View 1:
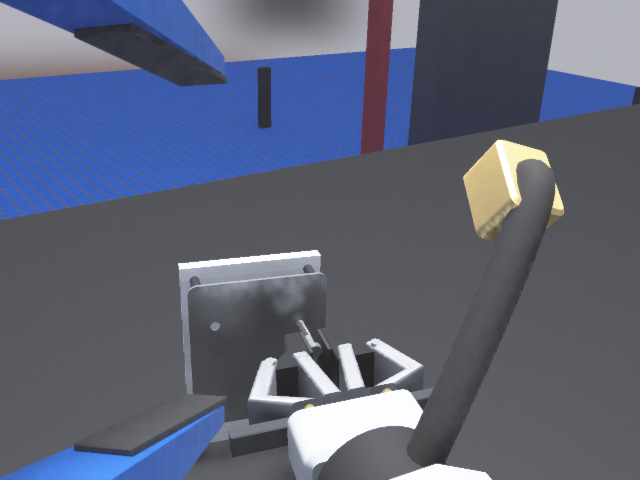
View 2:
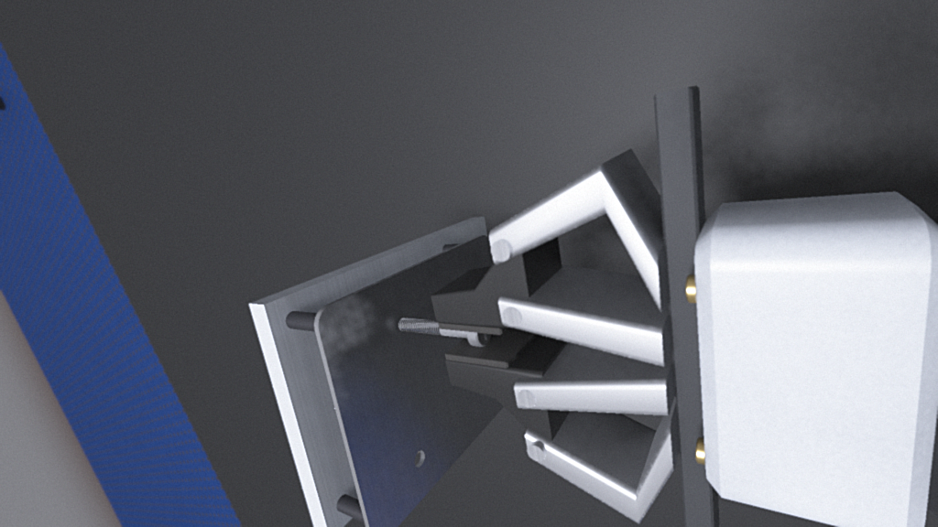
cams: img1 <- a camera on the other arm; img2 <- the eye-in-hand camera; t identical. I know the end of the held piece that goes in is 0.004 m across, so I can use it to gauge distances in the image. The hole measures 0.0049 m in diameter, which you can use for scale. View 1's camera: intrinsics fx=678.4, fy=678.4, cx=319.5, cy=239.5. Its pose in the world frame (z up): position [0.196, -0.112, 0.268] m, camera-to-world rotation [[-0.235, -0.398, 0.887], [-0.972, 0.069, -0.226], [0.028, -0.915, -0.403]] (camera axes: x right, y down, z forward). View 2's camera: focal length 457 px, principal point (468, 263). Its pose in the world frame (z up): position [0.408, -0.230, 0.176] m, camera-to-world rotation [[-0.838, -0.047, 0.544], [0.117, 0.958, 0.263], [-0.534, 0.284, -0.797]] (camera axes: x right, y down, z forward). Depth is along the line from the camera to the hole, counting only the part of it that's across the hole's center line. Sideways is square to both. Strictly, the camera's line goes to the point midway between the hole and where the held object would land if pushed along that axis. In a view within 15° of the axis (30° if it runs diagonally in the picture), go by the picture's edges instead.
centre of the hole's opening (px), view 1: (215, 326)
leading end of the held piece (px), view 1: (300, 323)
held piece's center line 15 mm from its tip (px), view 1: (307, 338)
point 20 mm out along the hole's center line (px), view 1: (221, 347)
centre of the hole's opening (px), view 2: (419, 458)
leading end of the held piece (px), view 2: (403, 324)
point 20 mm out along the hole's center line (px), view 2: (472, 475)
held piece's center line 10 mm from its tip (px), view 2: (429, 326)
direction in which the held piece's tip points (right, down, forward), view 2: [-0.83, 0.00, 0.56]
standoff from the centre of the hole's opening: 1.5 mm
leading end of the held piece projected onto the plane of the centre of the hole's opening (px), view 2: (399, 324)
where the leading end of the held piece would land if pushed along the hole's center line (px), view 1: (299, 321)
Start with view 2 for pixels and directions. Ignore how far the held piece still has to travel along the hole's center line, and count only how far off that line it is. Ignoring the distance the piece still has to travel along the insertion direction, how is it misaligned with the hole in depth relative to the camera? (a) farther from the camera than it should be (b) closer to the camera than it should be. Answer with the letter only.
b
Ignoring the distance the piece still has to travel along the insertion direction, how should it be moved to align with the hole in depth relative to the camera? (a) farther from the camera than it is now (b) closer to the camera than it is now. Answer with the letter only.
a
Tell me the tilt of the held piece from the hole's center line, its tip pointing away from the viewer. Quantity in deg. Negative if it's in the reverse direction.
0
